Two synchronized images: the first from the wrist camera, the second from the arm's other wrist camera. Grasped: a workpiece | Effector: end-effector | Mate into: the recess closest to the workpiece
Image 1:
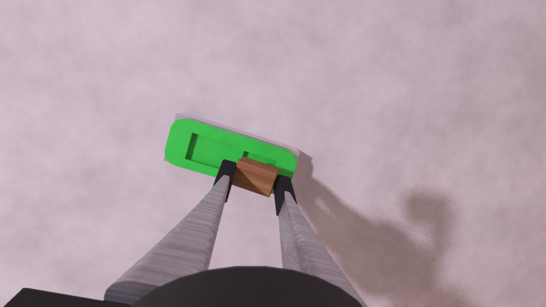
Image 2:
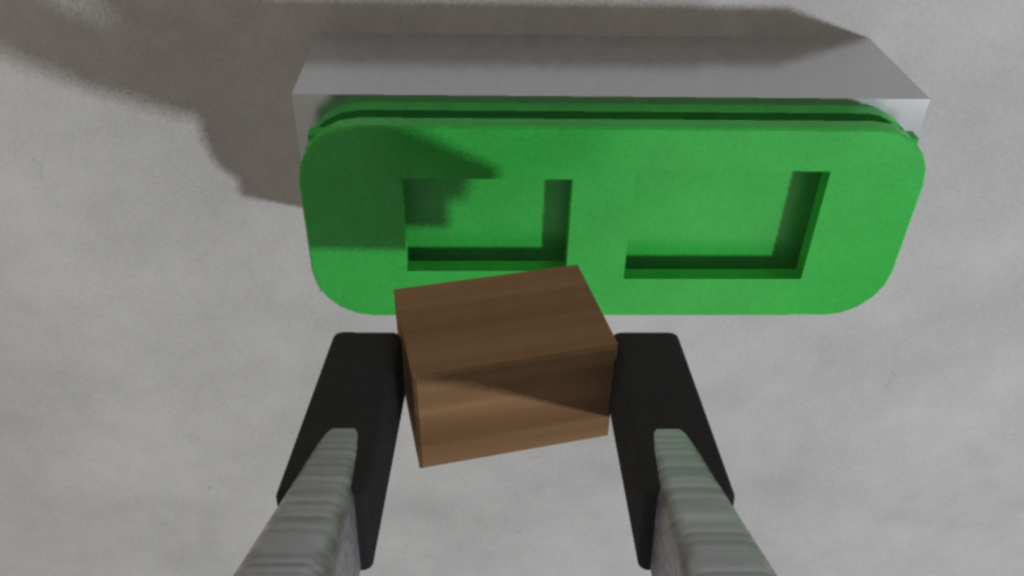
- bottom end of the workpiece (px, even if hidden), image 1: x=258, y=173
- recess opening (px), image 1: x=257, y=166
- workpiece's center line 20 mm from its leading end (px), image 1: x=253, y=178
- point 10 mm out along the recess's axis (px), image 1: x=257, y=169
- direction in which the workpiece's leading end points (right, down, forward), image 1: [0.11, -0.10, 0.99]
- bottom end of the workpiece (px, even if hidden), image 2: x=487, y=320
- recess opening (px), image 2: x=487, y=226
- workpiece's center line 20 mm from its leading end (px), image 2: x=516, y=405
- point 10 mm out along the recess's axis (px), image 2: x=487, y=256
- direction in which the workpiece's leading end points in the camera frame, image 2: [-0.23, -0.59, 0.77]
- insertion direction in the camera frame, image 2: [-0.03, -0.60, 0.80]
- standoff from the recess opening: 27 mm
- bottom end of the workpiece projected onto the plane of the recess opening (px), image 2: x=486, y=230
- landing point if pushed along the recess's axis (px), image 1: x=257, y=165

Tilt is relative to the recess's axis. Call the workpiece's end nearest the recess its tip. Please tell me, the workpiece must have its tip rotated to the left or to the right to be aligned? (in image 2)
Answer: To the right.

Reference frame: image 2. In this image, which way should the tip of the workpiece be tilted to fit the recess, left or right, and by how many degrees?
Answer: Right, 12 degrees

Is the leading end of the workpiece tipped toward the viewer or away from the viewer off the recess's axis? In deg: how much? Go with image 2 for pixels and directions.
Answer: toward, 1°

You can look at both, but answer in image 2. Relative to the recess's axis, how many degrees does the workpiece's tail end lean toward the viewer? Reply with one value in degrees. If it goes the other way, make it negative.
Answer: -1

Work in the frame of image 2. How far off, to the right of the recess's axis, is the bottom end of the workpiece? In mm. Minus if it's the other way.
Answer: 0

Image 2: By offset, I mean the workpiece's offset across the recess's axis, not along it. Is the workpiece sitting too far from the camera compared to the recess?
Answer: Yes

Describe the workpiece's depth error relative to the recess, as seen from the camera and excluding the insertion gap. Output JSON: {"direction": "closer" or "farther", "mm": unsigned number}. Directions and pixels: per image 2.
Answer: {"direction": "farther", "mm": 1}

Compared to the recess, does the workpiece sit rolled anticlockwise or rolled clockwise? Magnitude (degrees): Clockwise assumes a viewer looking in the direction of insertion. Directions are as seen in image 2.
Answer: anticlockwise, 1°

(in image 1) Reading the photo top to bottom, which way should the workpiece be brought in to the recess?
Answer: Toward the bottom

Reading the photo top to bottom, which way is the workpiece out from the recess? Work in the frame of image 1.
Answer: Toward the top
